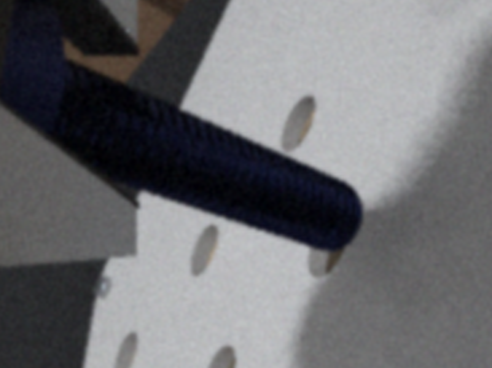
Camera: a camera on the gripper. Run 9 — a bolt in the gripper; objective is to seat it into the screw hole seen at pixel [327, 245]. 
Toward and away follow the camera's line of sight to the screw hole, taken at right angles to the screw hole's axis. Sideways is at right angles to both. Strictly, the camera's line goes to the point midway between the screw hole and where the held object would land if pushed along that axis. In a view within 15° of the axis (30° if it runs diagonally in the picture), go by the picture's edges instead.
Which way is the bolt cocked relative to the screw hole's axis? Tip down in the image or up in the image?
up
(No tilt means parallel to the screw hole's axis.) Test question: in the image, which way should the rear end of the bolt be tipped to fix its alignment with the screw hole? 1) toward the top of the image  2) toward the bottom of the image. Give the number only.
1
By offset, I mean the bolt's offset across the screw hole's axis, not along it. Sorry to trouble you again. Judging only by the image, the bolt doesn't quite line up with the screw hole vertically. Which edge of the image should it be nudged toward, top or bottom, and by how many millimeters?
Bottom, 5 mm
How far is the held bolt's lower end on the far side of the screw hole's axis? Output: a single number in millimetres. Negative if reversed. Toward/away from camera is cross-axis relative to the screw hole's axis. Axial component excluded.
-13
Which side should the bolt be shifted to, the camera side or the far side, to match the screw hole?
The far side, 13 mm.
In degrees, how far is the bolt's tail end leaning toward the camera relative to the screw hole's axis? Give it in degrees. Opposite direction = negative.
21.7
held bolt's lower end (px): (335, 217)
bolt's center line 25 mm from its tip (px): (220, 172)
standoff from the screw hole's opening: 7 mm
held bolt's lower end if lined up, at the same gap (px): (292, 228)
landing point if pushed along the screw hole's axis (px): (371, 235)
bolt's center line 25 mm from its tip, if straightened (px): (192, 143)
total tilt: 22.2°
